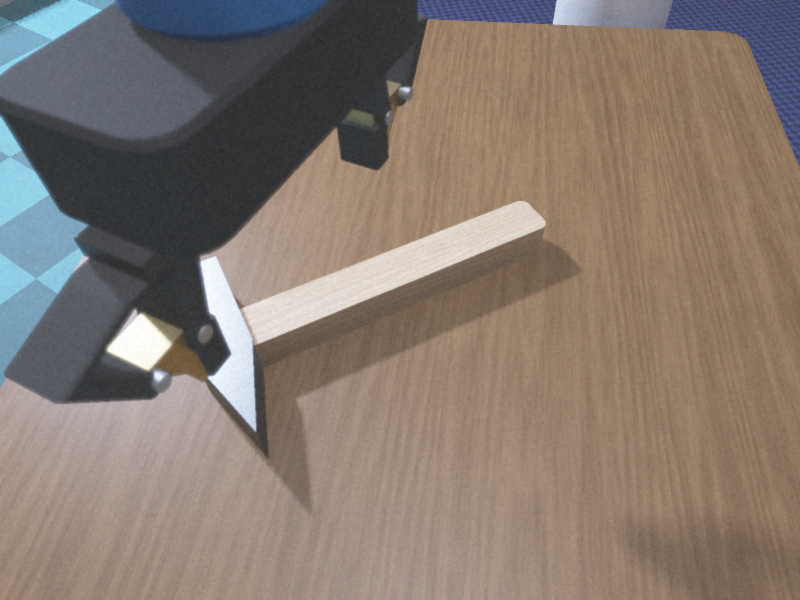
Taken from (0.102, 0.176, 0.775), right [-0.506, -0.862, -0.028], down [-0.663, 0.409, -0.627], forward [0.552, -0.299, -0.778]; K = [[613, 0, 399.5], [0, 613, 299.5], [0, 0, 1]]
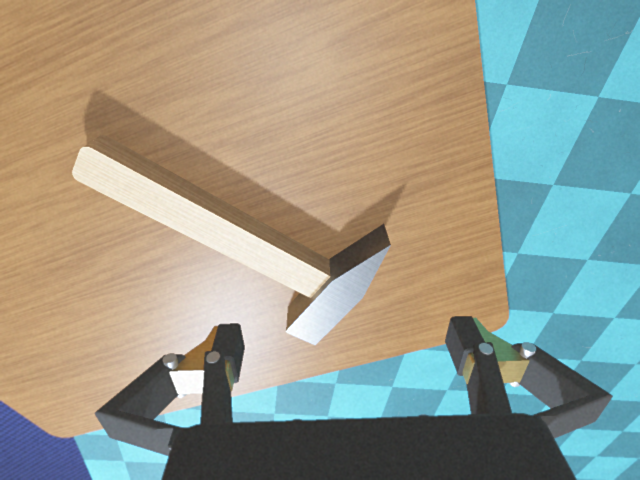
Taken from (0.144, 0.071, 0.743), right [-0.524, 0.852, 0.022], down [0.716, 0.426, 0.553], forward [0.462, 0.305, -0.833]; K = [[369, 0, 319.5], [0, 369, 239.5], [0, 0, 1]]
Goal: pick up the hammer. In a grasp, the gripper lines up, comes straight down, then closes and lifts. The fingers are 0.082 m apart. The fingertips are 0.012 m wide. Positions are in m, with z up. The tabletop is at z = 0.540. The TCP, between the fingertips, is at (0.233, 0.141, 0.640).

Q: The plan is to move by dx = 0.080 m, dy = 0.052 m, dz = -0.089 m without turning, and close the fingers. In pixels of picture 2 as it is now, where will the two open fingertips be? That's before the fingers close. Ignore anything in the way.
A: (278, 332) and (388, 328)

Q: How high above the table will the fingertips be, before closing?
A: 0.011 m

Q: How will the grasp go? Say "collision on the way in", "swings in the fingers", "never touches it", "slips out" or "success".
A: slips out

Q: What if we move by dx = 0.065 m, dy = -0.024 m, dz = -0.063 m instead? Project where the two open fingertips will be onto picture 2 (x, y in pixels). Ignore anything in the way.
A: (176, 305) and (312, 301)

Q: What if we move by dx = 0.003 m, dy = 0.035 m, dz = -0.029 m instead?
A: (313, 318) and (477, 313)

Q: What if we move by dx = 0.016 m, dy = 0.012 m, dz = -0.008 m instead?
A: (255, 352) and (437, 346)

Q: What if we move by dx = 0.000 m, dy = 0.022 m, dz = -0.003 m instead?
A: (291, 349) and (484, 343)

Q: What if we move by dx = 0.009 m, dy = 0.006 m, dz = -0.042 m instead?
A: (257, 287) and (417, 282)

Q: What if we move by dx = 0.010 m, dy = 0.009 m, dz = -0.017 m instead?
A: (258, 326) and (436, 320)

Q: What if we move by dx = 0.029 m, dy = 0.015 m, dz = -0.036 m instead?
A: (256, 325) and (410, 321)

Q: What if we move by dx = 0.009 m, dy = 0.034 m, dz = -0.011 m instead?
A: (304, 353) and (479, 348)
